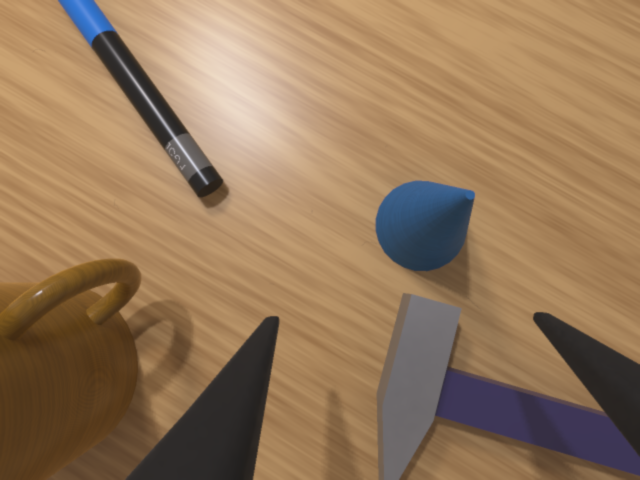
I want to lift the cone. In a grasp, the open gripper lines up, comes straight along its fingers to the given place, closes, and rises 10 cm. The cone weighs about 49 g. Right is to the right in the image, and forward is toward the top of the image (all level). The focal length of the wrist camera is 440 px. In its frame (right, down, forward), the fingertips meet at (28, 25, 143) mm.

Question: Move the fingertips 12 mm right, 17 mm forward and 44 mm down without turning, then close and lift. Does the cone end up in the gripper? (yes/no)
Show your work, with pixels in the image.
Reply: Open fingertips: (319, 270) and (512, 267)
Their height above the table: 44 mm
Way in: clear.
Between the pads: nothing. They close 14 mm to the side of it.
Answer: no
